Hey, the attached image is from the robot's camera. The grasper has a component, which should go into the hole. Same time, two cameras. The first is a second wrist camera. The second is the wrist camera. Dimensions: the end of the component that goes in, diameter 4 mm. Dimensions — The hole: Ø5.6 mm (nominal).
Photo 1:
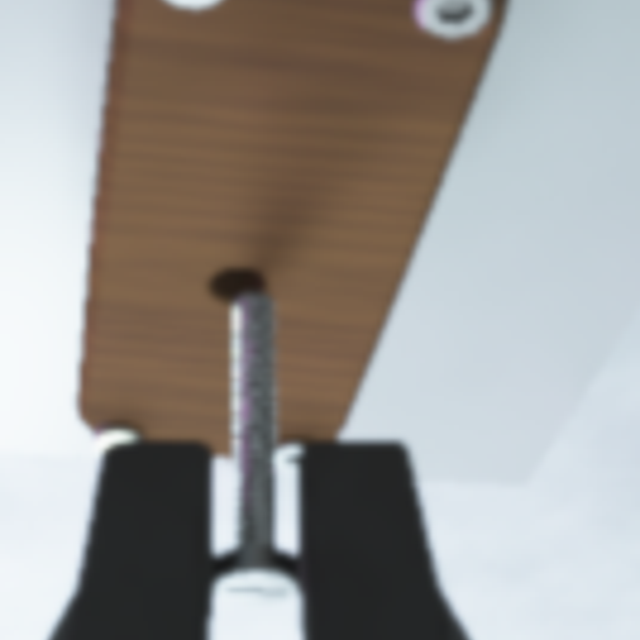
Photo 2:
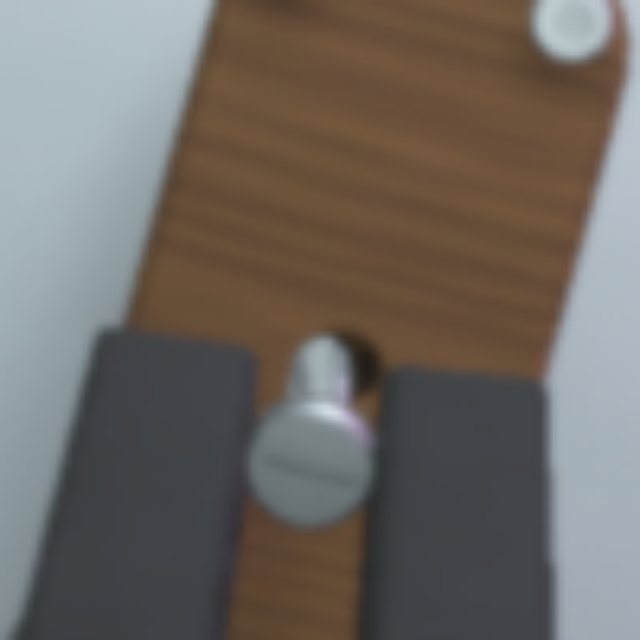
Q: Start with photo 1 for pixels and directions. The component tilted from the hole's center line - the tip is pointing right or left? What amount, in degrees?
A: 0 degrees
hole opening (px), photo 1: [238, 286]
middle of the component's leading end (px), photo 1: [254, 301]
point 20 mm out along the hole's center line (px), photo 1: [239, 465]
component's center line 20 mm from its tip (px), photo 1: [255, 482]
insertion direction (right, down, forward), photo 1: [0.00, -0.79, 0.61]
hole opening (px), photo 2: [342, 370]
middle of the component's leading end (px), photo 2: [321, 365]
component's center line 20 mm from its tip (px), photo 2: [314, 426]
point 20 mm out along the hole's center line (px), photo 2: [337, 430]
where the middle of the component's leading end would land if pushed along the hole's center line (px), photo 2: [321, 361]
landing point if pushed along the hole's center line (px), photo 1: [254, 289]
